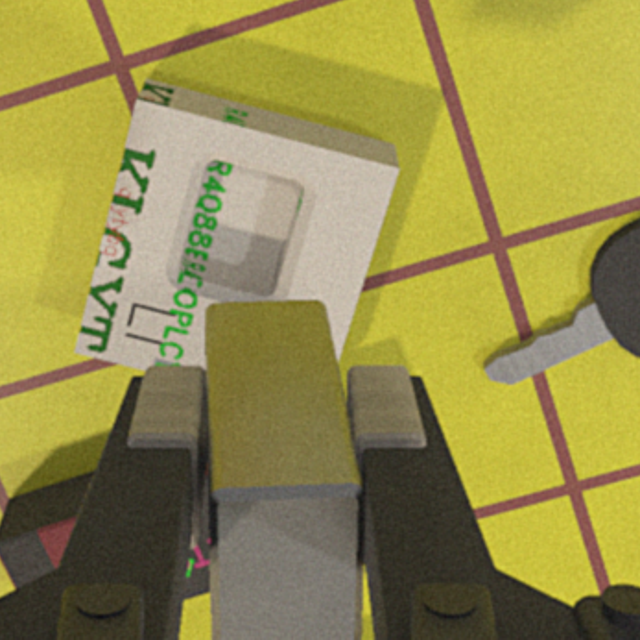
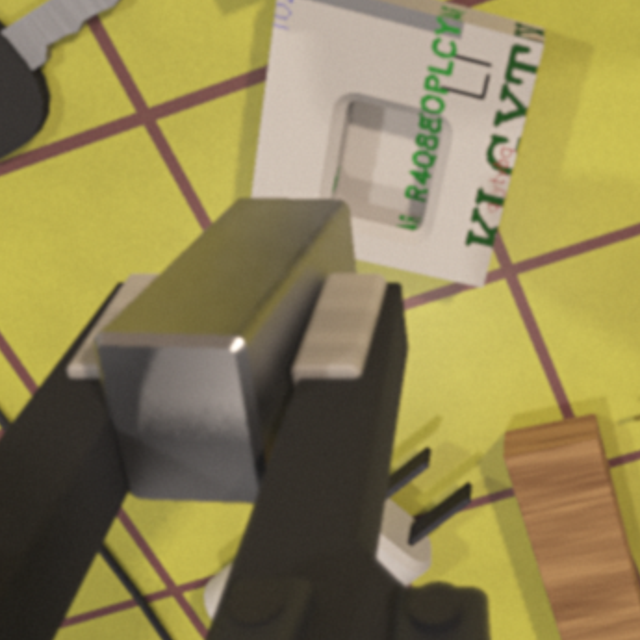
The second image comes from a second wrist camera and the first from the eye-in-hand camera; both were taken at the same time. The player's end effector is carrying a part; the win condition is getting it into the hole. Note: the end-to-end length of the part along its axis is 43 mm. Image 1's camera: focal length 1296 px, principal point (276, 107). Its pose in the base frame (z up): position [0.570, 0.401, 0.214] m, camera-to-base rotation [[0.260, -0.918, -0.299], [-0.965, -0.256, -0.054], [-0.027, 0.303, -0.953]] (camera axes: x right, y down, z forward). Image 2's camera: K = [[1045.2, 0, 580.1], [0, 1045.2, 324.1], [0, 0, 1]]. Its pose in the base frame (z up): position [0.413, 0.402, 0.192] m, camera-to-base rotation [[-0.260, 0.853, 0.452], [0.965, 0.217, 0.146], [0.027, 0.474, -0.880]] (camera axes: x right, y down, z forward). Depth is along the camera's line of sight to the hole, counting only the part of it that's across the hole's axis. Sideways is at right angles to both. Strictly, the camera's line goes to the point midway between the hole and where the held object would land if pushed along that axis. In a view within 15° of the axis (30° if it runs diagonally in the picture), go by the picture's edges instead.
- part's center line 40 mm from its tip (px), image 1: (285, 558)

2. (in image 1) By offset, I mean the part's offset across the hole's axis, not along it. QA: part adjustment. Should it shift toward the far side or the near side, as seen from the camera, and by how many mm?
Near side, 0.7 mm

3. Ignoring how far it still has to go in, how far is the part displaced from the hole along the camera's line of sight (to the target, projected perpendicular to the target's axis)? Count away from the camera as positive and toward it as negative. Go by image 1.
+0.7 mm
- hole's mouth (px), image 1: (240, 234)
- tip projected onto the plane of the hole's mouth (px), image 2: (351, 164)
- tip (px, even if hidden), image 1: (265, 367)
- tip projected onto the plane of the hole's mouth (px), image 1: (274, 241)
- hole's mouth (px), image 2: (384, 171)

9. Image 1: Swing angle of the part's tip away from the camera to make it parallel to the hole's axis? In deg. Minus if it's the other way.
1

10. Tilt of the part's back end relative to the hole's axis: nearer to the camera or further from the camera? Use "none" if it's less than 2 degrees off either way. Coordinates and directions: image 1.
none
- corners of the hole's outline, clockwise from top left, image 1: (206, 161), (307, 187), (272, 304), (174, 279)

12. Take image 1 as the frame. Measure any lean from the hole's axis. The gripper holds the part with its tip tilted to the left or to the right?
The tip is tilted to the left.

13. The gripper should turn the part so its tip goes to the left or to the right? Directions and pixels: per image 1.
So the tip goes to the right.
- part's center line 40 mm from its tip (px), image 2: (191, 412)
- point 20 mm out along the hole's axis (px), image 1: (233, 285)
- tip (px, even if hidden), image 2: (301, 266)
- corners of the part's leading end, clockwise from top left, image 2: (242, 201), (344, 203), (358, 327), (261, 324)
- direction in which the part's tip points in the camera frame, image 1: [-0.06, -0.33, 0.94]
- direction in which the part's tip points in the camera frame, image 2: [0.06, -0.45, 0.89]
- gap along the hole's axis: 42.7 mm
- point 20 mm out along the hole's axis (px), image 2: (367, 213)

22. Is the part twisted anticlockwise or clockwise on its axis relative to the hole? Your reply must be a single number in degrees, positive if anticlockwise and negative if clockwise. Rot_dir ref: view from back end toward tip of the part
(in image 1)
15

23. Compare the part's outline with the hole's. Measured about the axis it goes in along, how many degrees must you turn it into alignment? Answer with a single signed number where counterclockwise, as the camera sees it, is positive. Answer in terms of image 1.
-15 degrees
